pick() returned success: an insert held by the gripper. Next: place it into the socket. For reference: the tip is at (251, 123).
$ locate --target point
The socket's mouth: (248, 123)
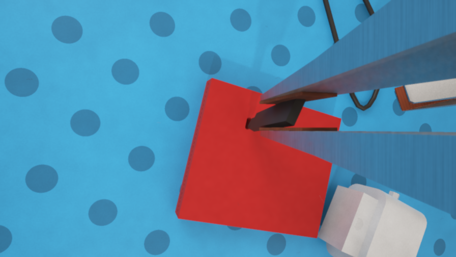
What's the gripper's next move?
Tilt the insert's rear end 5 degrees down in the image and 4 degrees away from the camera, pivoting on its tip. Roll it 15 degrees counterclockwise, as seen from its rear end. Then push it straight in.

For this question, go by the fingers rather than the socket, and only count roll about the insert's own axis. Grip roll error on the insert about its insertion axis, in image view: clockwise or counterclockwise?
clockwise

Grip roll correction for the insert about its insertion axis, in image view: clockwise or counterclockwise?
counterclockwise

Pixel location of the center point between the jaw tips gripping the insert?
(273, 116)

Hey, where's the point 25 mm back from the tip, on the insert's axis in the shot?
(268, 118)

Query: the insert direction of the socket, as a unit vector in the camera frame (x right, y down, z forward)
[-0.32, 0.00, 0.95]

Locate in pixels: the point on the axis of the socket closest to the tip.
(251, 123)

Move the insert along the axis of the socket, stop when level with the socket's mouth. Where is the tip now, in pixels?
(248, 123)

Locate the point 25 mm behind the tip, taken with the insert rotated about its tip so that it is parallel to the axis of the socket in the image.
(271, 122)

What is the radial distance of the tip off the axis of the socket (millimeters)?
0
